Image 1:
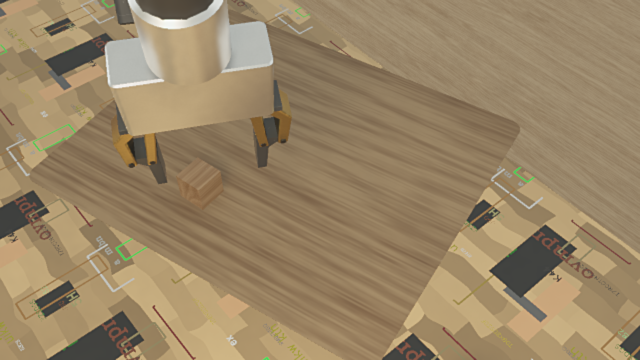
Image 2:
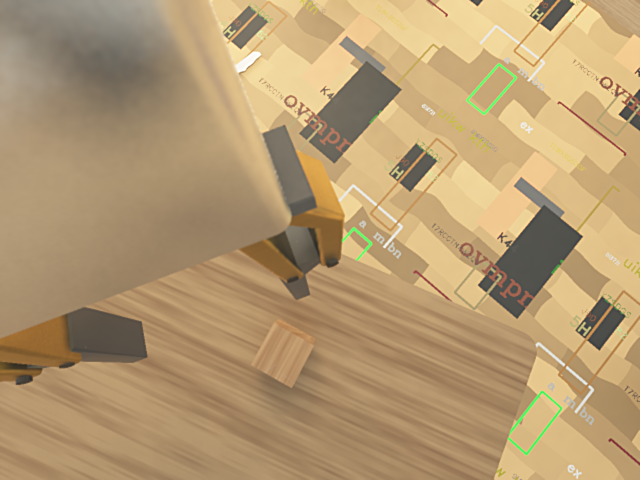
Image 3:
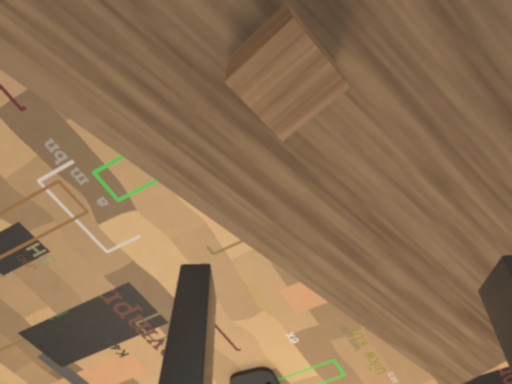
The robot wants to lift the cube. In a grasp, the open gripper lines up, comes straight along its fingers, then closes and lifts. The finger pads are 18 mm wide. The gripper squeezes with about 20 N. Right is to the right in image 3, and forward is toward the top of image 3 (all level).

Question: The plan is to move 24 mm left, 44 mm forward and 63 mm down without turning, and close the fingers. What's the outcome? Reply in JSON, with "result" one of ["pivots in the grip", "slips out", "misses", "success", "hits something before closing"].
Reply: {"result": "success"}
